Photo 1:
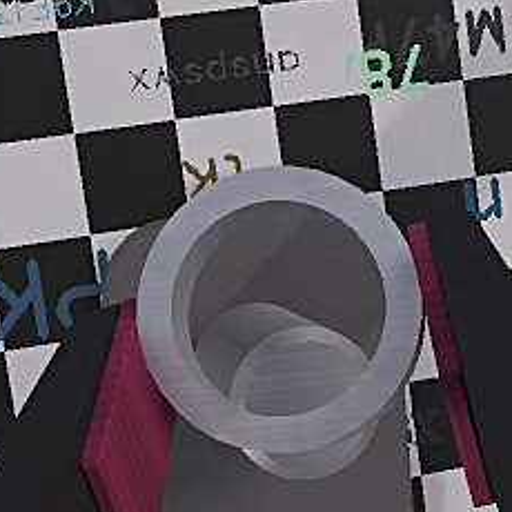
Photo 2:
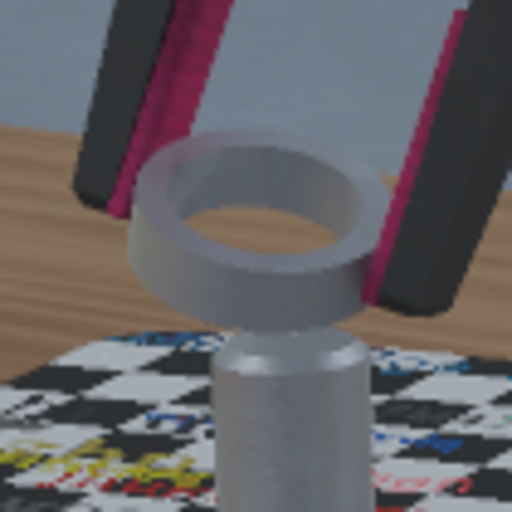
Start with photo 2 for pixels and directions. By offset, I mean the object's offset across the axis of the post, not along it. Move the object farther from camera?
Yes

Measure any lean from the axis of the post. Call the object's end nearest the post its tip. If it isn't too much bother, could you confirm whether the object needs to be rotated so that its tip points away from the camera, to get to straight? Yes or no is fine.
No

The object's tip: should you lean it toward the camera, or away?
toward

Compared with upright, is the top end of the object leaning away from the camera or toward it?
toward

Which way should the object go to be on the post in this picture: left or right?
right

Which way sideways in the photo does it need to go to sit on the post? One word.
right

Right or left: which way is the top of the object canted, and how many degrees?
Right, 8 degrees

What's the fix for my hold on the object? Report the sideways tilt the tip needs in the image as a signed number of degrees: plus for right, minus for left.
8°

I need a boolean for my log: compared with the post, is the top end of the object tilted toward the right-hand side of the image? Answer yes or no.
yes
